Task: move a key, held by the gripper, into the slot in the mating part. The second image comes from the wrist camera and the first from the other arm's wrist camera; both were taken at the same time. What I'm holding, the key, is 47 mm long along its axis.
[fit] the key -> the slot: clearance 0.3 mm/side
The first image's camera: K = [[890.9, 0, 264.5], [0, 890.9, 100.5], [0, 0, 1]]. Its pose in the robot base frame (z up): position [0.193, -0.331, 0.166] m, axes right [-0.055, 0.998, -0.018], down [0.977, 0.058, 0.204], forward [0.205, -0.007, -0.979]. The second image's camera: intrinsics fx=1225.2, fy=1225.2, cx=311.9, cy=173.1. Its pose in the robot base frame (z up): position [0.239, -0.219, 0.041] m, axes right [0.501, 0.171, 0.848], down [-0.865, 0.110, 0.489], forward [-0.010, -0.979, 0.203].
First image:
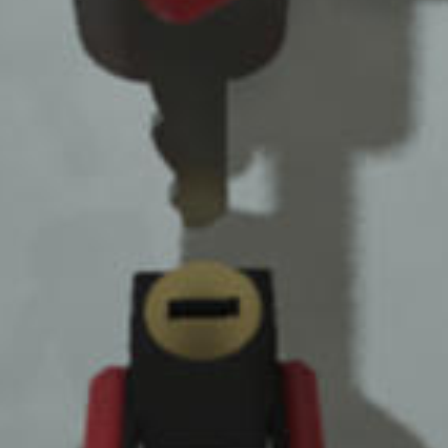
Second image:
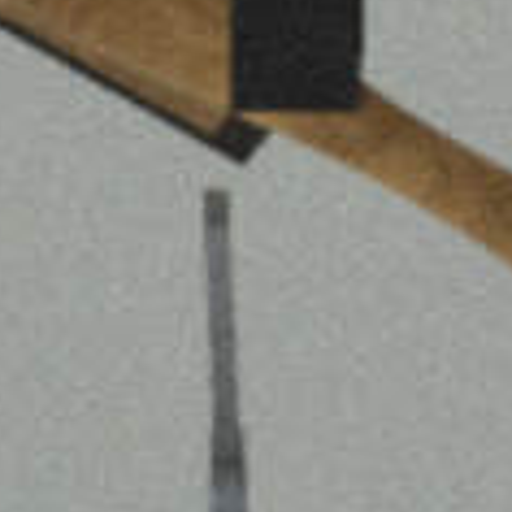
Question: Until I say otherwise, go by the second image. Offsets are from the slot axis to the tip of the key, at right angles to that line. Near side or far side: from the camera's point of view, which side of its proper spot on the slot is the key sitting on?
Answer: Far side
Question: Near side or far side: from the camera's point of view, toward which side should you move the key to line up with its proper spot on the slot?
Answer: Near side
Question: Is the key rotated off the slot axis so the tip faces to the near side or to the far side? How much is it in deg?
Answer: 1° to the near side
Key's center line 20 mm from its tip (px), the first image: [187, 110]
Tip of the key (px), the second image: [216, 190]
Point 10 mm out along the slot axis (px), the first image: [202, 259]
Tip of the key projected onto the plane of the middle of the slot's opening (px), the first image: [194, 261]
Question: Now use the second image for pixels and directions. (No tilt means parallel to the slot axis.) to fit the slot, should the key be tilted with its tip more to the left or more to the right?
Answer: right
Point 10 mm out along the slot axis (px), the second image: [291, 208]
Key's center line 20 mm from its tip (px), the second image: [225, 384]
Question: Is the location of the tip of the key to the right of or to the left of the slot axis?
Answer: Left
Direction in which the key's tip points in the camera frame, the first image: [-0.02, 0.71, 0.70]
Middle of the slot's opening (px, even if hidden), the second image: [292, 107]
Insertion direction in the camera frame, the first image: [-0.04, 0.74, 0.67]
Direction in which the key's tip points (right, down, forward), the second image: [-0.04, -0.99, -0.13]
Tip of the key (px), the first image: [193, 221]
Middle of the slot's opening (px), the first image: [203, 308]
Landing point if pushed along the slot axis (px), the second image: [215, 107]
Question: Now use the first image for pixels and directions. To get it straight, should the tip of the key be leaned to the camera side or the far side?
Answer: Lean it 2° to the camera side.
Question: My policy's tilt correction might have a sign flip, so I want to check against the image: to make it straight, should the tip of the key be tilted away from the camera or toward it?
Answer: The tip should be tilted toward the camera.
